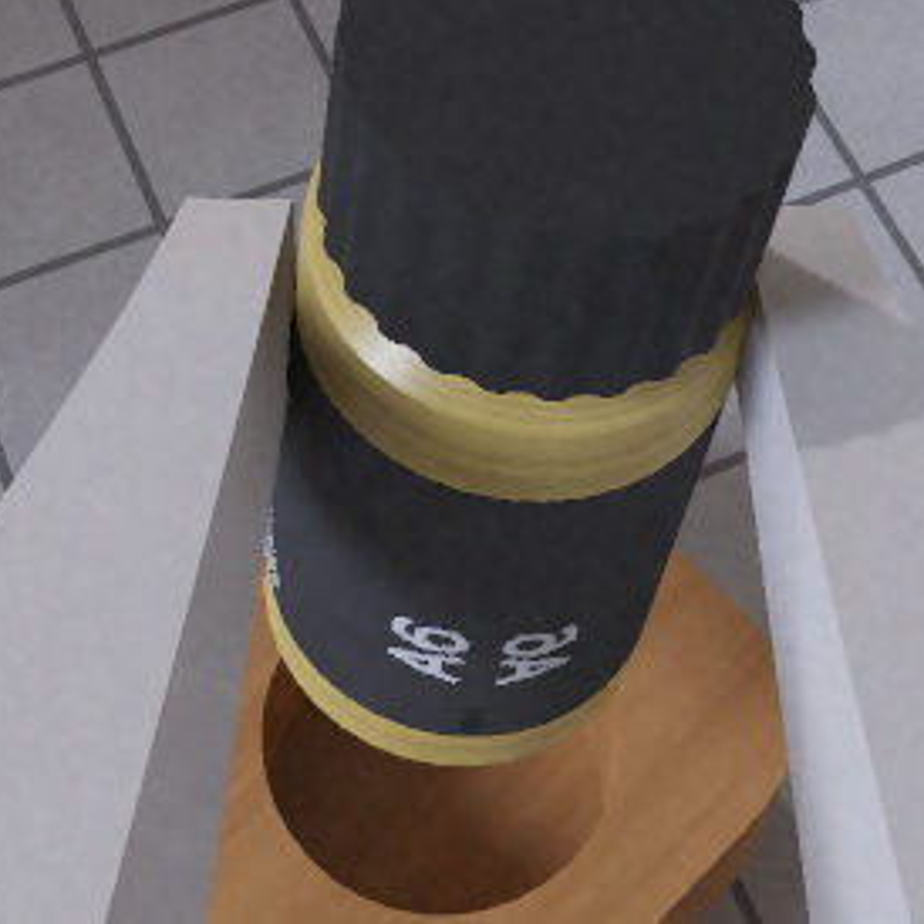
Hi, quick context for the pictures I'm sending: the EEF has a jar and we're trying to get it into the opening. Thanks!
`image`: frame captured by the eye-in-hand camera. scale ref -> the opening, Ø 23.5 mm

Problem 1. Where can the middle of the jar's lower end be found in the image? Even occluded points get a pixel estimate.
[451, 601]
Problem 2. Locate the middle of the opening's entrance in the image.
[441, 730]
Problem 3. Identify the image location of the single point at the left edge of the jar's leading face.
[298, 583]
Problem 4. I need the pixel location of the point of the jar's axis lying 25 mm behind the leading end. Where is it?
[504, 367]
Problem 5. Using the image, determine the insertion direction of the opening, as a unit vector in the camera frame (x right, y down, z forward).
[-0.04, 0.59, 0.81]
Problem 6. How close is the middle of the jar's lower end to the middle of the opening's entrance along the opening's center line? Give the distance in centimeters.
2.04 cm
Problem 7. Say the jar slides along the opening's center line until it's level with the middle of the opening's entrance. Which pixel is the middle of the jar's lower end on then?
[441, 721]
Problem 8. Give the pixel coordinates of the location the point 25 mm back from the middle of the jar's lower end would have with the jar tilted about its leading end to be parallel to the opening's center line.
[466, 408]
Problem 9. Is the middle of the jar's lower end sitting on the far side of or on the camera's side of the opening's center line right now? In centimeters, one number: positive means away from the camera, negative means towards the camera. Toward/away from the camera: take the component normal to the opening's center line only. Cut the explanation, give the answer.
0.06
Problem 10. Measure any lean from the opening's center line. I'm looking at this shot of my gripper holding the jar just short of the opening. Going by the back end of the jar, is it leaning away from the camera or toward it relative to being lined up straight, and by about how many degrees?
Away from the camera, 5.9°
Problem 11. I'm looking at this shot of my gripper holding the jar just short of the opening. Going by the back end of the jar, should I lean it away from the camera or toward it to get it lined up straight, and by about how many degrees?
Toward the camera, 5.9°
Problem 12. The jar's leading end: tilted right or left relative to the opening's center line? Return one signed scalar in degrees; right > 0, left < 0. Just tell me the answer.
-4.1
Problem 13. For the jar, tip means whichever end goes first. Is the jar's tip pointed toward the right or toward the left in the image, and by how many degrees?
Toward the left, 4.1°
